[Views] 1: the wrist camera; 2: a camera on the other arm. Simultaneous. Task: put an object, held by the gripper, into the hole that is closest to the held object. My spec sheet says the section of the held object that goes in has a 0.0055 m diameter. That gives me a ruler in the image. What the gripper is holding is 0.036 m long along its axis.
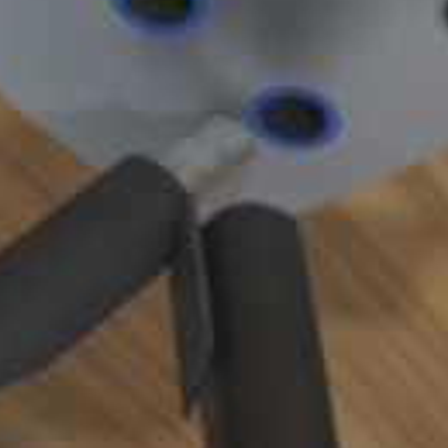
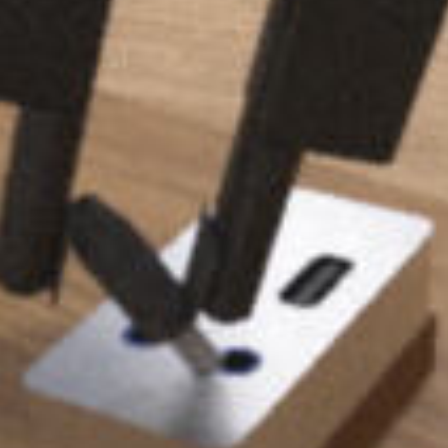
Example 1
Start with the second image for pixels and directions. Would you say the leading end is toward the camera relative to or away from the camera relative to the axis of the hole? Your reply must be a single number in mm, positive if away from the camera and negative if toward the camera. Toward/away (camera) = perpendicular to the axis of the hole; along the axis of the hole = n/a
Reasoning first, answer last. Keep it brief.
The second image: leading end at (211, 368), hole at (237, 361)
The first image: leading end at (237, 135), hole at (293, 118)
Let g be the gap along the axis, d the offset away from the second image's camera, and s the offset to the right in the second image
s ≈ -4.2 mm
In the second image it looks -0.9 mm out along the axis: 0.82 g + 0.58 d + 0.01 s = -0.9
In the first image it looks 2.3 mm out along the axis: 0.75 g - 0.65 d + 0.12 s = 2.3
Solving: g = 1.1 mm, d = -3.0 mm
Final answer: -3.0
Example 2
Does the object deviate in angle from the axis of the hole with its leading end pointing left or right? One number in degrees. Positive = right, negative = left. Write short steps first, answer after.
Leading end at (211, 368)
30 mm back along its center line: (100, 236)
If it were straight, that would be at (200, 201)
The difference has a component of 102.9 px left
At about 6.8 px/mm, that's 102.9 / 6.8 = 15.1 mm
Its back end leans asin(15.1 / 30) = 30° that way, so its leading end points right
Final answer: 30
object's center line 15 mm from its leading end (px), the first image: (124, 228)
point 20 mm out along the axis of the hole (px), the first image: (258, 304)
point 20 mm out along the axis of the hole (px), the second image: (231, 254)
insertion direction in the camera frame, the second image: [0.08, 0.79, 0.61]
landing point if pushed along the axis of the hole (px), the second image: (211, 374)
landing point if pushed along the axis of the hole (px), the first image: (239, 126)
